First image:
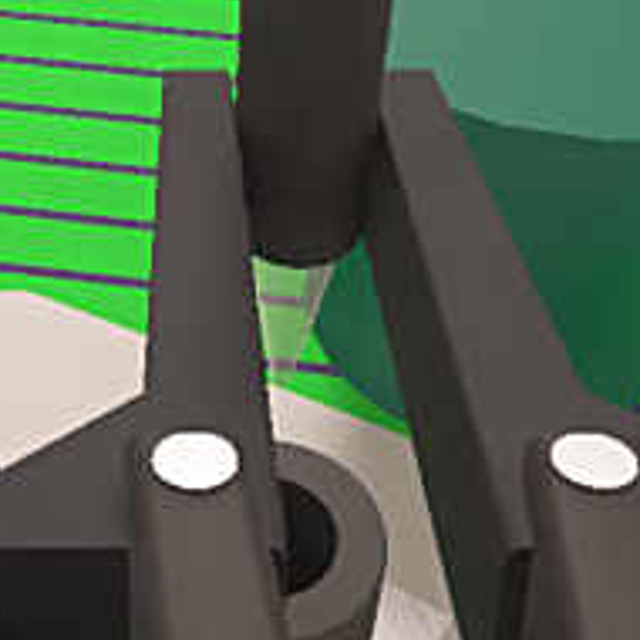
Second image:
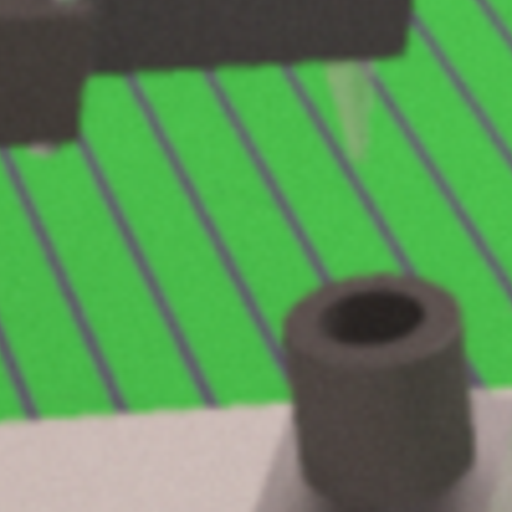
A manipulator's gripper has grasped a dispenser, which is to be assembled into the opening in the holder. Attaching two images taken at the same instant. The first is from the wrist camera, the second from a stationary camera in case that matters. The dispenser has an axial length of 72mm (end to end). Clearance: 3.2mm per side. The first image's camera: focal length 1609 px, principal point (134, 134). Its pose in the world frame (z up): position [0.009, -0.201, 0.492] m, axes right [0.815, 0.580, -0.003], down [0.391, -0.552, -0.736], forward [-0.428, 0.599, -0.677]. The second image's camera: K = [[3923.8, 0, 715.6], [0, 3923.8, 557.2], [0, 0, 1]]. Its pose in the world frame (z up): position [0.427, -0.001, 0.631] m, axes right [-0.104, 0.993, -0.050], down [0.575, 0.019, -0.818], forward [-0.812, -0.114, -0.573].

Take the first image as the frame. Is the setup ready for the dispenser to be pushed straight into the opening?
Yes. It's lined up and straight, so guide it straight in.
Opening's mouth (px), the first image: (266, 535)
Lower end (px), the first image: (281, 378)
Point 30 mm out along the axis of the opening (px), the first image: (283, 355)
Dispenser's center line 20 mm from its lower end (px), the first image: (294, 236)
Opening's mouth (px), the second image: (371, 318)
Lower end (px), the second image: (359, 159)
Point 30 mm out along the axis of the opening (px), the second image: (349, 130)
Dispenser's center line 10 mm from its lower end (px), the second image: (352, 95)
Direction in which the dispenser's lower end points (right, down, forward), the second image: [0.05, 0.82, 0.57]
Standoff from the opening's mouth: 25.3 mm
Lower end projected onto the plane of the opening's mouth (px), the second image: (378, 316)
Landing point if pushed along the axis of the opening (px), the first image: (267, 527)
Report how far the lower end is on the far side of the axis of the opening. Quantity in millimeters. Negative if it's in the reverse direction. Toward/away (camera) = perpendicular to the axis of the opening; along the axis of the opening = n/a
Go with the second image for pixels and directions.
+0.2
